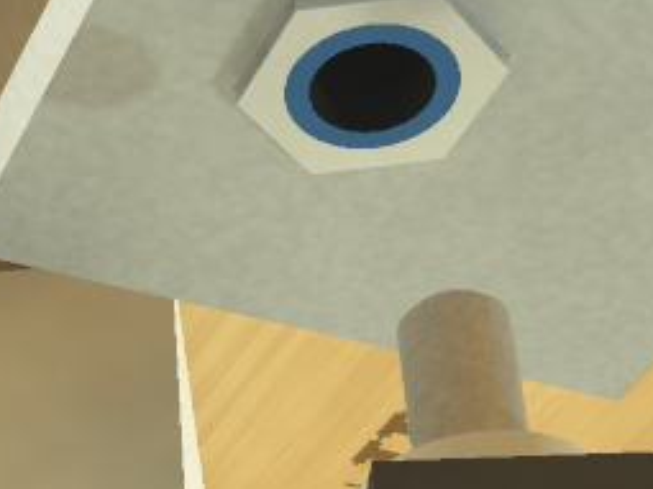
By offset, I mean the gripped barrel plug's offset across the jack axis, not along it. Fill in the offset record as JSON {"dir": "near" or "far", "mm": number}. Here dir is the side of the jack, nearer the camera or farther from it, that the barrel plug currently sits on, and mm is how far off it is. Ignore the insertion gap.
{"dir": "far", "mm": 4.2}
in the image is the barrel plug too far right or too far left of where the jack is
too far right
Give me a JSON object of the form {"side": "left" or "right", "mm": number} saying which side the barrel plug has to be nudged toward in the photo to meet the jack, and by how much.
{"side": "left", "mm": 2.5}
